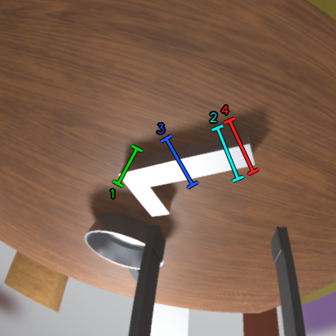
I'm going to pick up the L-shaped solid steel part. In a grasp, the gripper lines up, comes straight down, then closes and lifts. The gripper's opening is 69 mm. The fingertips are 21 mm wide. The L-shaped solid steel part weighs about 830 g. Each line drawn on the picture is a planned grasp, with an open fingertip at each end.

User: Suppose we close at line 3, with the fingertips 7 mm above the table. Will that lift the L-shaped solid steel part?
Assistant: Yes.
